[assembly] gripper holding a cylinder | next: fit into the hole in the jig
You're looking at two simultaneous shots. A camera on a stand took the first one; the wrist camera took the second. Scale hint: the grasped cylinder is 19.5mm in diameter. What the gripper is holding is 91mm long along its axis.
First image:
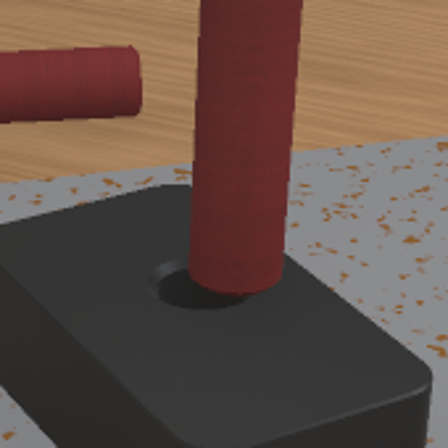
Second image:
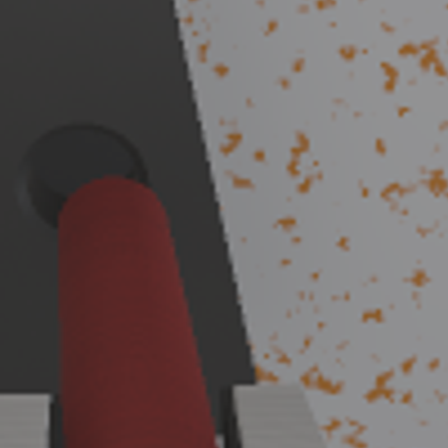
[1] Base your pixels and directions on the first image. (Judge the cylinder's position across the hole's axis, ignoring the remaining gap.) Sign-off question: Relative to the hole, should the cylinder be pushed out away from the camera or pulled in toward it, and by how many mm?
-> Out away from the camera, 4.2 mm
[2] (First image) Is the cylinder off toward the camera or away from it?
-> toward
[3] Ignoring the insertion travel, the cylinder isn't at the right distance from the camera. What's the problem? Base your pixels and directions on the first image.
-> It's too close to the camera.
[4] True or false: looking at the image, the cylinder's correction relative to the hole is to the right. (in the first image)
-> False
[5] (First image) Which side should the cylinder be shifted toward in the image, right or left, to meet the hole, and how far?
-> Left, 6.7 mm
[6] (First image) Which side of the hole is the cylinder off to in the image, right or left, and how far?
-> Right, 6.7 mm
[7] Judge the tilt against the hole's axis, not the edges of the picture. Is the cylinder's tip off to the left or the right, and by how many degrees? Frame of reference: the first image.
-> The left, 2°
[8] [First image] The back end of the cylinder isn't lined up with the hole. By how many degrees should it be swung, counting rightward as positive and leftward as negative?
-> -2°
